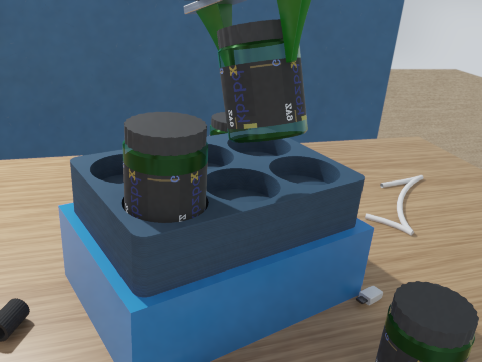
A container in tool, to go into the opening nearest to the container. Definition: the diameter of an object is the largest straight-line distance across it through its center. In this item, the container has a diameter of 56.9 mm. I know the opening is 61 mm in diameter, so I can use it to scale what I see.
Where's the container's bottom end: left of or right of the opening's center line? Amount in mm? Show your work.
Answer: Bottom at (268, 136), opening at (241, 183)
Gap along the axis ≈ 44.4 mm
Pushed straight in, it lands at (262, 192)
Its miss has a component of 22.0 px right
Scale that way ≈ 1.3 px/mm
Offset = 22.0 / 1.3 = 16.9 mm
=> Right, 16.9 mm
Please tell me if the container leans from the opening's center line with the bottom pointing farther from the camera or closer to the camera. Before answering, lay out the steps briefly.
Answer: If it were straight, the container would be seen about 71° from end-on
It's seen about 84° from end-on
Its rear end leans 84 - 71 = 13° farther from the camera, so its bottom points closer to the camera
=> Closer
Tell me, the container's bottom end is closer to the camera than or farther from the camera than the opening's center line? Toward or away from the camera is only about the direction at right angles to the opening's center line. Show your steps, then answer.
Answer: Bottom at (268, 136), opening at (241, 183)
Gap along the axis ≈ 44.4 mm
Pushed straight in, it lands at (262, 192)
Its miss has a component of 6.1 px closer to the camera
Scale that way ≈ 0.56 px/mm
Offset = 6.1 / 0.56 = 10.9 mm
=> Closer
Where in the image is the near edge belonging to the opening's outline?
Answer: (239, 201)
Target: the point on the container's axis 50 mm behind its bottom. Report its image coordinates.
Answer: (260, 65)
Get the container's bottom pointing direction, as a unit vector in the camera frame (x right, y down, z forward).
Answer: [0.13, 0.97, 0.18]
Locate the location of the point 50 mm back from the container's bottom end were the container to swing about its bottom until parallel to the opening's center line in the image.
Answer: (275, 66)
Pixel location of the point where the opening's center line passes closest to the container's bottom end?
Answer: (245, 129)
